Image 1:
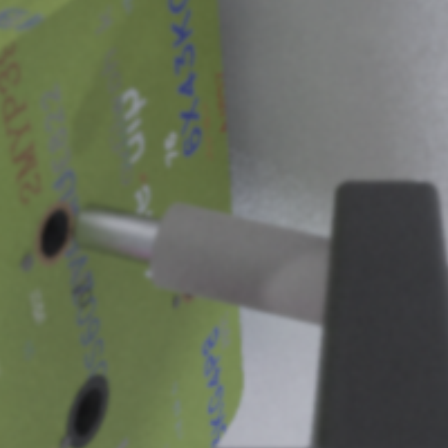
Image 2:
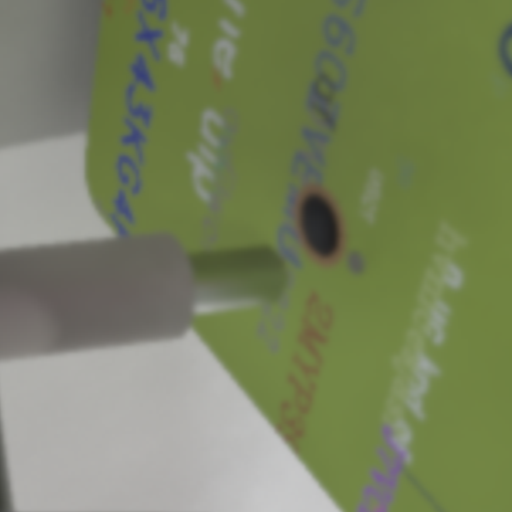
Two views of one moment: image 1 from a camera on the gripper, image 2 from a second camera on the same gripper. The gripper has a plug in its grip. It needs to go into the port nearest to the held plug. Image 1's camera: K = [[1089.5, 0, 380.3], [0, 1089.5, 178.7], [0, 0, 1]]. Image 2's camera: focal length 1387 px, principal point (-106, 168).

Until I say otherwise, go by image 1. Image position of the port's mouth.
(54, 233)
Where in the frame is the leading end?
(79, 224)
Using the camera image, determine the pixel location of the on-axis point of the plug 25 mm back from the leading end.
(285, 272)
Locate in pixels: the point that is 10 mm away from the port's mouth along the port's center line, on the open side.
(128, 252)
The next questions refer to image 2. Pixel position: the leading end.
(276, 273)
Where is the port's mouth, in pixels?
(319, 225)
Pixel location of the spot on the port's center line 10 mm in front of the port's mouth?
(226, 246)
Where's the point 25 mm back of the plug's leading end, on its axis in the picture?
(25, 302)
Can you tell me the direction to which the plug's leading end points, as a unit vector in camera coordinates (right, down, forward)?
[0.96, -0.08, 0.26]
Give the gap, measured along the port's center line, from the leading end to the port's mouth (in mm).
4.8 mm
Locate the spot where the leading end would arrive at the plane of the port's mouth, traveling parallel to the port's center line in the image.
(320, 263)
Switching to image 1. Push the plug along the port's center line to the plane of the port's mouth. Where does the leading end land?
(44, 215)
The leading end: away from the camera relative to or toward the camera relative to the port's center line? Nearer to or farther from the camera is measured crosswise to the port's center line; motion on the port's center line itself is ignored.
toward
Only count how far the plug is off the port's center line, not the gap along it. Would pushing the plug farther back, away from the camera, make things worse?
No
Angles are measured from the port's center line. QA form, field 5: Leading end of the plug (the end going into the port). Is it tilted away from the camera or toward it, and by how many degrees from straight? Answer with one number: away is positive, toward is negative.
-6°
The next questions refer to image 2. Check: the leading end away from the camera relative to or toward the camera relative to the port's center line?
away
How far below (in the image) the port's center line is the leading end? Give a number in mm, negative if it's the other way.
+3.4
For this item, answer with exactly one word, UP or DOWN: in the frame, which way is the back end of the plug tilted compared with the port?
UP
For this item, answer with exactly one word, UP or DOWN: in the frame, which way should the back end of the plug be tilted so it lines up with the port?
DOWN
